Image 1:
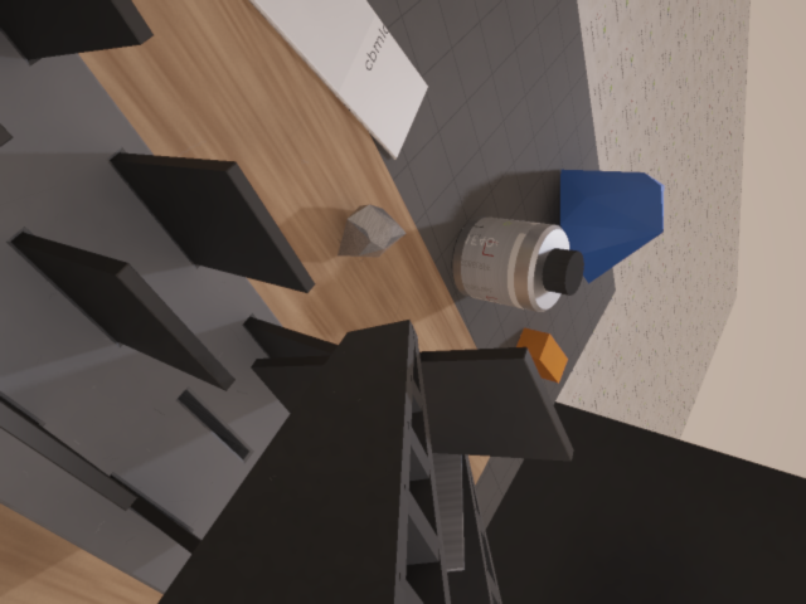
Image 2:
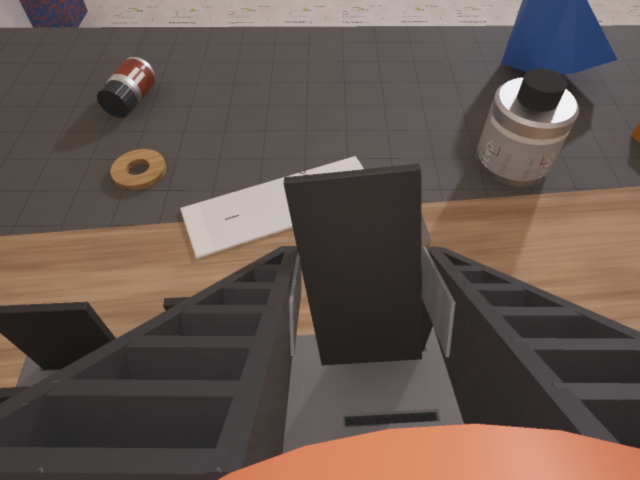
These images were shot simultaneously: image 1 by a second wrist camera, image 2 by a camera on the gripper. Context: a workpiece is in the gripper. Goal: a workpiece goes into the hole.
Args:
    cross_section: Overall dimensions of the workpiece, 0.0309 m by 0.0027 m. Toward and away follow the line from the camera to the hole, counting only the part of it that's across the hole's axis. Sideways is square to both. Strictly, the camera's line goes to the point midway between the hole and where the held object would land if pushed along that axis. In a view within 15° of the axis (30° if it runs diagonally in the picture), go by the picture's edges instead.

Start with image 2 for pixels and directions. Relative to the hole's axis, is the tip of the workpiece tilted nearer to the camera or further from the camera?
nearer
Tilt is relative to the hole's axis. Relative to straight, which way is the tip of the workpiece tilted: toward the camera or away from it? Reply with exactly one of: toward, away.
toward
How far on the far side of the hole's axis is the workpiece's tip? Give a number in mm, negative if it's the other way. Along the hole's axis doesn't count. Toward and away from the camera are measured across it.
7.7
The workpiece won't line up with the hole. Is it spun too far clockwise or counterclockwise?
It's spun 3° too far clockwise.
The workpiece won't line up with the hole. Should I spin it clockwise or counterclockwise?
Spin it 3° counterclockwise.
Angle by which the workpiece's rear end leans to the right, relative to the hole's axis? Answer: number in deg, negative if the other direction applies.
-11
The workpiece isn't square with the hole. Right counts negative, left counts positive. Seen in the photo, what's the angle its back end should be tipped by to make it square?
-11°
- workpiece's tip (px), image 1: (288, 404)
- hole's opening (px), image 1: (217, 427)
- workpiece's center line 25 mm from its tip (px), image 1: (371, 405)
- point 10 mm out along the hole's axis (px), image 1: (240, 439)
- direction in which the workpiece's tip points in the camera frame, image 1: [-0.84, 0.08, 0.53]
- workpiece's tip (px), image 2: (371, 359)
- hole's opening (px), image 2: (391, 418)
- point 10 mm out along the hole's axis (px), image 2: (394, 408)
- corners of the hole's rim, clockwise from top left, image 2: (344, 416), (436, 411), (438, 420), (345, 425)
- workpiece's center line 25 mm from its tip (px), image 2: (365, 302)
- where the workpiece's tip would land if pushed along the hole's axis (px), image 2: (366, 387)
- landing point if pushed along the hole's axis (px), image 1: (230, 379)
